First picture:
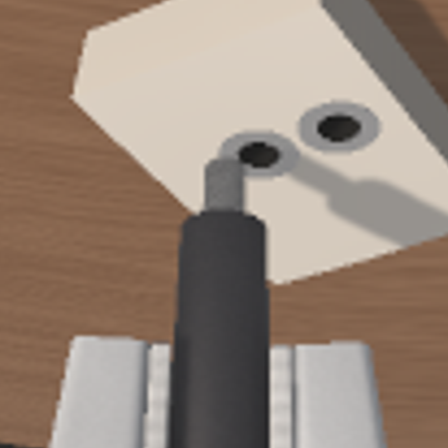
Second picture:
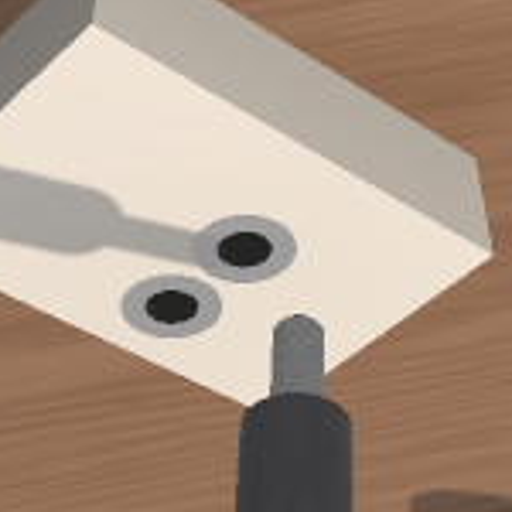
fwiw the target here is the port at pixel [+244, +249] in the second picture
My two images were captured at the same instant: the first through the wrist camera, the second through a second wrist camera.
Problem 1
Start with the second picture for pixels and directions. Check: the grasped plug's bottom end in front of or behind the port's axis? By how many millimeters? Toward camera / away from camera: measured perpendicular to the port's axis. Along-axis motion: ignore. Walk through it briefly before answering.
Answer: The second picture: tip at (298, 325), port at (244, 249)
The first picture: tip at (225, 164), port at (259, 155)
Let g be the gap along the axis, d the offset away from the second picture's camera, and s the offset to the right in the second picture
s ≈ 5.8 mm
In the second picture it looks 7.6 mm out along the axis: 0.8 g + 0.6 d - 0.01 s = 7.6
In the first picture it looks 1.5 mm out along the axis: 0.79 g - 0.59 d - 0.17 s = 1.5
Solving: g = 6.4 mm, d = 4.3 mm
Answer: 4.3 mm behind

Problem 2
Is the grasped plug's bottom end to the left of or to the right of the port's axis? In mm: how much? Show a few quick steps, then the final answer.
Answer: Tip at (298, 325), port at (244, 249)
Gap along the axis ≈ 6.4 mm
Pushed straight in, it lands at (297, 272)
Its miss has a component of 52.6 px to the right
Scale that way ≈ 9.1 px/mm
Offset = 52.6 / 9.1 = 5.8 mm
Answer: 5.8 mm right

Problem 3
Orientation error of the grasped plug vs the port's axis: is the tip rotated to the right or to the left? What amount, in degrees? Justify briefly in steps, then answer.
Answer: Tip at (298, 325)
10 mm back along its center line: (296, 416)
If it were straight, that would be at (301, 418)
The difference has a component of 5.2 px to the left
At about 10.04 px/mm, that's 5.2 / 10.04 = 0.5 mm
Its tail end leans asin(0.5 / 10) = 3° that way, so its tip points to the right
Answer: 3 degrees right
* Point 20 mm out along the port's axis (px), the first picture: (252, 271)
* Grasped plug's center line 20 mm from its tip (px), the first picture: (222, 291)
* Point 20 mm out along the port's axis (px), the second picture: (242, 432)
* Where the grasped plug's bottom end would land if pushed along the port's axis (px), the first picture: (228, 129)

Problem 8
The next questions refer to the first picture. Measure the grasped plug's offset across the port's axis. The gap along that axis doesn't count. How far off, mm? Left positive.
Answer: 4.5 mm

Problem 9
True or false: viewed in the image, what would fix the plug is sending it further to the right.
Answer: True
